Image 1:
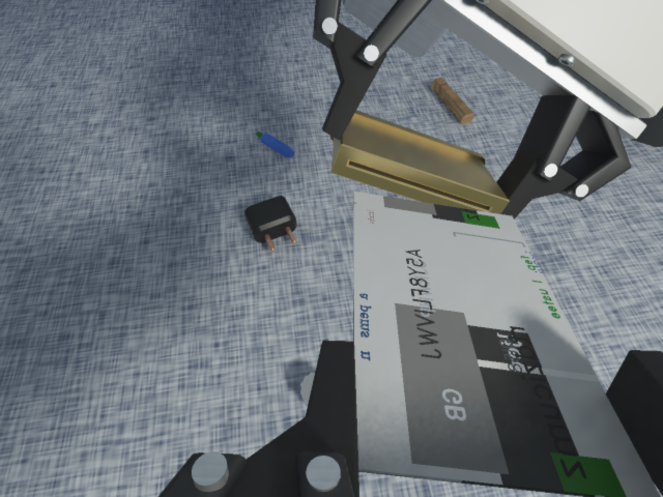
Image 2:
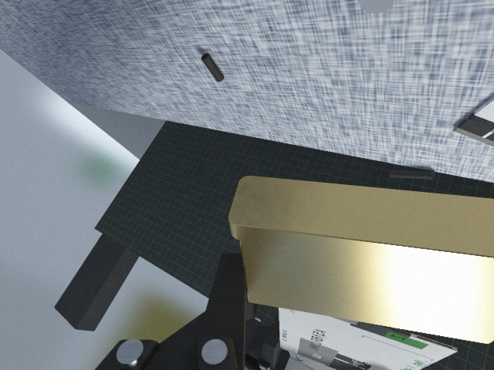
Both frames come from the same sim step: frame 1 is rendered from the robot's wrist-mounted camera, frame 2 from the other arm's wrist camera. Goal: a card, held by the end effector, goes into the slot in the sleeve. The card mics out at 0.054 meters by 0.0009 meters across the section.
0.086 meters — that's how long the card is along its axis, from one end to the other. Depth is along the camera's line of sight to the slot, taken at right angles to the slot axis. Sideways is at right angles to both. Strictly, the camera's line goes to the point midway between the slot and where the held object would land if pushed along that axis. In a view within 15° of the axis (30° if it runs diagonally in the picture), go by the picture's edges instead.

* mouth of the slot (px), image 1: (421, 187)
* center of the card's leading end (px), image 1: (433, 204)
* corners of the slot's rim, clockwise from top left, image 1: (352, 162), (488, 207), (486, 210), (350, 166)
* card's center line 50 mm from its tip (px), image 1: (466, 321)
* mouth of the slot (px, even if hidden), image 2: (359, 302)
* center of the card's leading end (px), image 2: (360, 317)
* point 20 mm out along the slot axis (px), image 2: (347, 326)
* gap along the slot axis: 11.0 mm
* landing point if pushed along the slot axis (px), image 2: (368, 303)
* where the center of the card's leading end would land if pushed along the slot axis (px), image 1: (428, 189)
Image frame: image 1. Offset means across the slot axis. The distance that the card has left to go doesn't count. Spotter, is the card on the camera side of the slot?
No
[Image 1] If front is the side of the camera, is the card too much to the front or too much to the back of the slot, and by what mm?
Too much to the back, 1.8 mm.
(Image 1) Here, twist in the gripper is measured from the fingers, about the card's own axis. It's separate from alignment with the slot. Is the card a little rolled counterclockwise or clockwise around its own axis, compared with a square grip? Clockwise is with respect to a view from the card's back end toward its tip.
clockwise
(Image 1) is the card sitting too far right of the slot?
yes
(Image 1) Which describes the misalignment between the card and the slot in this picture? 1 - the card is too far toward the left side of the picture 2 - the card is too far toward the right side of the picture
2
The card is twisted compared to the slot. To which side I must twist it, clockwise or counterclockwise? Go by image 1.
Clockwise
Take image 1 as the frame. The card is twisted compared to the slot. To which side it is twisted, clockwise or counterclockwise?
Counterclockwise
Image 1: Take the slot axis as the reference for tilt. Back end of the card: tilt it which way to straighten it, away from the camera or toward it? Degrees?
Toward the camera, 4°
